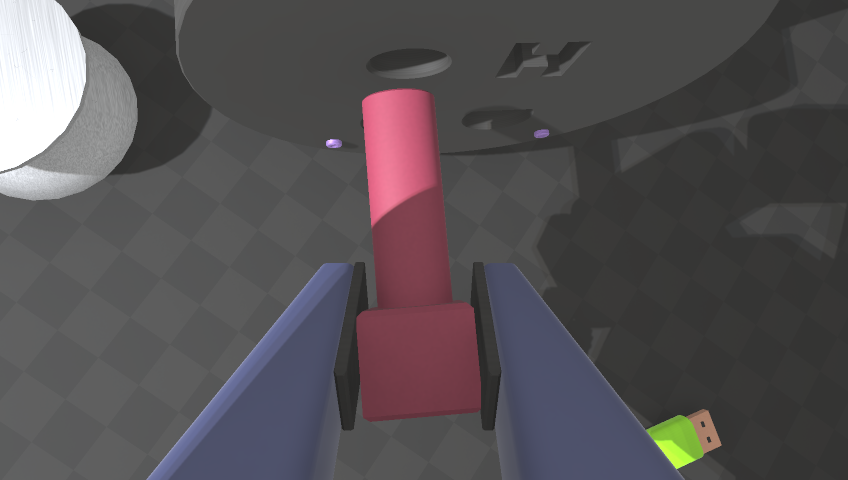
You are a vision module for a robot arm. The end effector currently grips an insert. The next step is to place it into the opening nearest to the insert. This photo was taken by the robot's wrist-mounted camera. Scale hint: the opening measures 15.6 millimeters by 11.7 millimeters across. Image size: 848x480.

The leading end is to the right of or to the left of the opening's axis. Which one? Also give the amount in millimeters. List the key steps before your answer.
Leading end at (398, 98), opening at (409, 64)
Gap along the axis ≈ 6.7 mm
Pushed straight in, it lands at (395, 65)
Its miss has a component of 14.0 px to the left
Scale that way ≈ 5.08 px/mm
Offset = 14.0 / 5.08 = 2.8 mm
Answer: 2.8 mm left
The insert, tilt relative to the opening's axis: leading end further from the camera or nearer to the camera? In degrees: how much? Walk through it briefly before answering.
If it were straight, the insert would be seen about 68° from end-on
It's seen about 69° from end-on
Its back end leans 69 - 68 = 1° further from the camera, so its leading end points nearer to the camera
Answer: 1° nearer
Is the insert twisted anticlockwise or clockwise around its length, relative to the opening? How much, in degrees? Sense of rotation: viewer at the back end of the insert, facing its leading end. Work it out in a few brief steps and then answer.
Across its leading end, its midline runs from (364, 101) to (431, 95)
Matched to the opening, that would run from (364, 99) to (431, 97)
So it's rolled about 7° anticlockwise
Answer: 7° anticlockwise
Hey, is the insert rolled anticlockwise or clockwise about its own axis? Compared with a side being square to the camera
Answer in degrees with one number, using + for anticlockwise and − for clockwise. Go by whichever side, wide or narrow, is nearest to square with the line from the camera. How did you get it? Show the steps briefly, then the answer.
Across its leading end, its midline runs from (364, 101) to (431, 95)
Square to the camera, that would run from (364, 100) to (431, 95)
So it's rolled about 1° anticlockwise
Answer: 1
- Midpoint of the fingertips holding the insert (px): (419, 288)
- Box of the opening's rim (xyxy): [370, 50, 448, 77]
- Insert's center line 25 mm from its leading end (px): (408, 224)
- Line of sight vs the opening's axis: 65°
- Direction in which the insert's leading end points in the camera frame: [-0.09, -0.99, 0.09]
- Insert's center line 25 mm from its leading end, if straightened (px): (408, 224)
